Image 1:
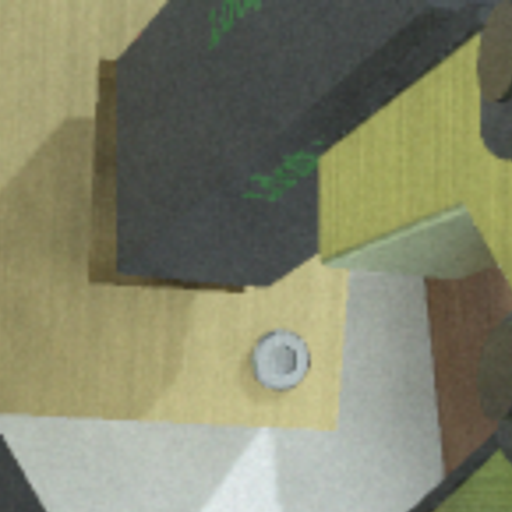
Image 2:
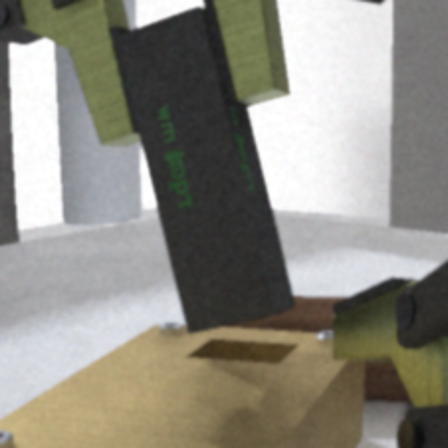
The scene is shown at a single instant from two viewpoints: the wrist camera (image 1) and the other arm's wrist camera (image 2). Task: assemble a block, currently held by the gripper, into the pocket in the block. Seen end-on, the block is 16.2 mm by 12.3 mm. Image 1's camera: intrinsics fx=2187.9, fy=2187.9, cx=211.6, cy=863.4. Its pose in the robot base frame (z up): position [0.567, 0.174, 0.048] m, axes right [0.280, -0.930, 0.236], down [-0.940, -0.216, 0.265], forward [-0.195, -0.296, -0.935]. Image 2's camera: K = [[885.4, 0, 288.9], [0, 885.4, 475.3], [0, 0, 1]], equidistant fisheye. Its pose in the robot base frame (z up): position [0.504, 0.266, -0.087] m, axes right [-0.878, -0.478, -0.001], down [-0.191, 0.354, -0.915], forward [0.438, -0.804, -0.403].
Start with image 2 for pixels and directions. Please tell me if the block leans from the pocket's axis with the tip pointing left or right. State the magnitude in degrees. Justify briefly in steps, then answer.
Tip at (243, 320)
50 mm back along its center line: (177, 49)
If it were straight, that would be at (239, 32)
The difference has a component of 64.4 px left
At about 5.89 px/mm, that's 64.4 / 5.89 = 10.9 mm
Its back end leans asin(10.9 / 50) = 13° that way, so its tip points right
Answer: Right, 13 degrees
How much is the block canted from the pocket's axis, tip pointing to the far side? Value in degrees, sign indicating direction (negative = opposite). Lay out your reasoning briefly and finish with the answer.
If it were straight, the block would be seen about 76° from end-on
It's seen about 87° from end-on
Its back end leans 87 - 76 = 11° to the far side, so its tip points to the near side
Answer: -11
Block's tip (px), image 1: (191, 176)
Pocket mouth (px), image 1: (173, 178)
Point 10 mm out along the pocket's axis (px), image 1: (202, 174)
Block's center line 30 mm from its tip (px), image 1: (345, 38)
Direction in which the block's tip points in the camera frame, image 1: [-0.34, 0.00, 0.94]
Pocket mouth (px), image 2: (243, 350)
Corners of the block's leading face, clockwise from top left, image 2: (188, 335), (214, 324), (296, 306), (275, 315)
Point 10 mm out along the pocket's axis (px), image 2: (242, 295)
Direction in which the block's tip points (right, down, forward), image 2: [0.23, 0.94, 0.24]
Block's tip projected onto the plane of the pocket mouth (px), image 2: (243, 350)
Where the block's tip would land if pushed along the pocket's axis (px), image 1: (176, 178)
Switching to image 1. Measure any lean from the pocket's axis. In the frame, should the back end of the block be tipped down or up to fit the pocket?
down
